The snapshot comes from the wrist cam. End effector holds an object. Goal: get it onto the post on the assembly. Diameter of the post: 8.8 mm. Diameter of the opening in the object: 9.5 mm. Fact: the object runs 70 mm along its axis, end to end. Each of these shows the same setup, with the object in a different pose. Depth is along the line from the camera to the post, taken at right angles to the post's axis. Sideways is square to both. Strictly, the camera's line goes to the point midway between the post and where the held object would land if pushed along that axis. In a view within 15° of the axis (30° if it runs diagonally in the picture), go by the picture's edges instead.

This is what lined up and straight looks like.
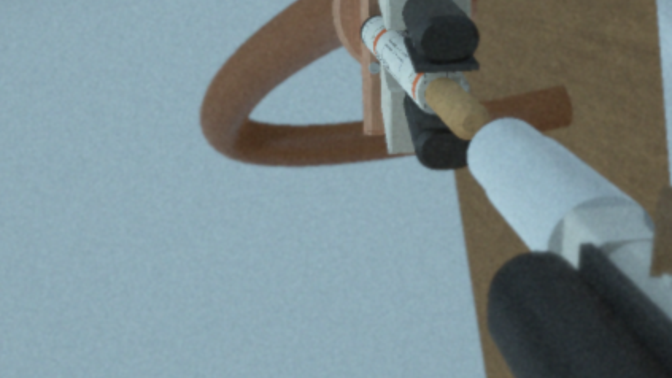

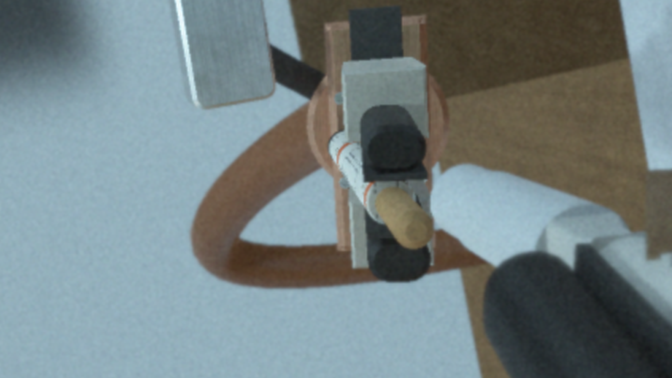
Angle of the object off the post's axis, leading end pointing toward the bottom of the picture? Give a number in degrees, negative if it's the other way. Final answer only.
1
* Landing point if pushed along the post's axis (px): [449, 188]

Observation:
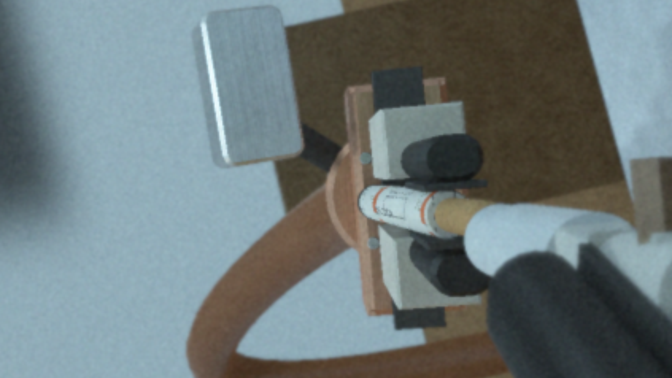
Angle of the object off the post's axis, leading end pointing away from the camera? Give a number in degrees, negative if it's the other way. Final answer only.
2
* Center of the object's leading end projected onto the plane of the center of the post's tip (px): [481, 236]

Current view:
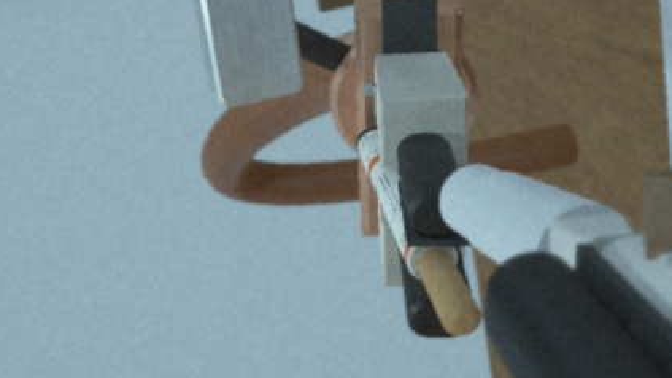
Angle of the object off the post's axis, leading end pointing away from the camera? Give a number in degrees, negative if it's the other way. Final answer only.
7
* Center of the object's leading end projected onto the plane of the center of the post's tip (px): [471, 196]

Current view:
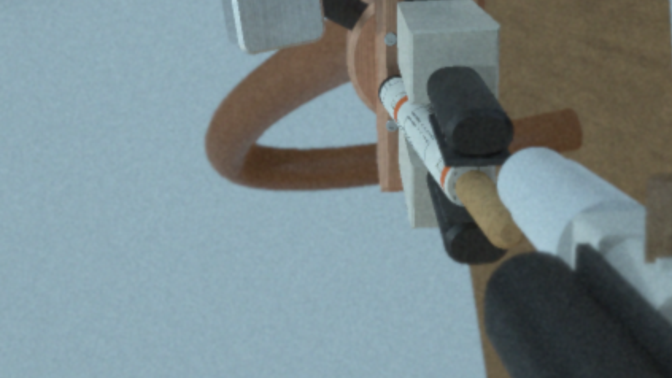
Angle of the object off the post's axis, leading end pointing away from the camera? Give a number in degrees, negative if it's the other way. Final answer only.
10
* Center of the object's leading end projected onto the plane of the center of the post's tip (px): [526, 175]

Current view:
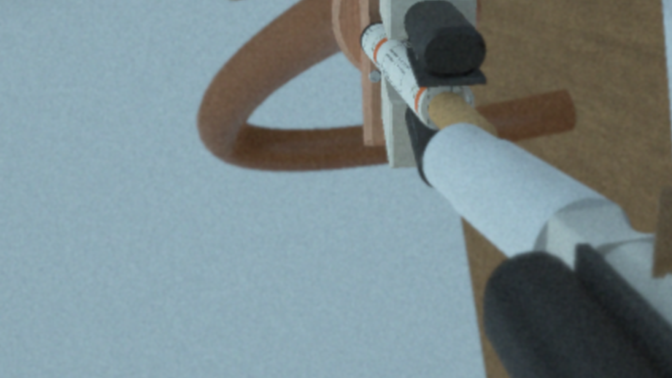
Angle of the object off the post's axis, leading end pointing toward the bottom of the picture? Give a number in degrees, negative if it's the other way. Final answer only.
1
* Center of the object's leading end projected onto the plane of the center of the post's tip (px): [444, 142]

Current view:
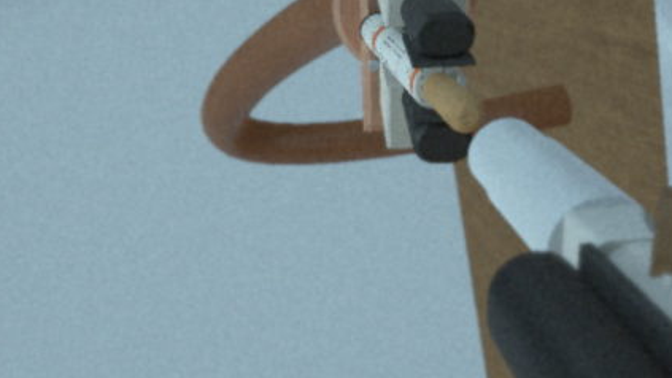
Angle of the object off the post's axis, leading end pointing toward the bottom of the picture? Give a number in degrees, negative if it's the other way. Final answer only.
0
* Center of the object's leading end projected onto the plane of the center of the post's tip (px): [467, 117]

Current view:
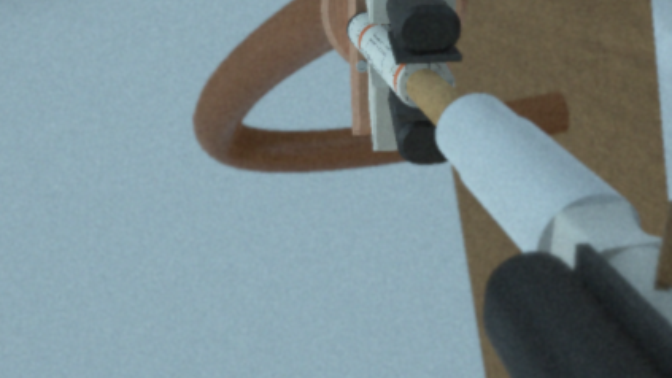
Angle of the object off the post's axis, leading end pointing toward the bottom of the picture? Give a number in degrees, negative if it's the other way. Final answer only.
-7
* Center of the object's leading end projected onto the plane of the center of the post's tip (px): [447, 105]
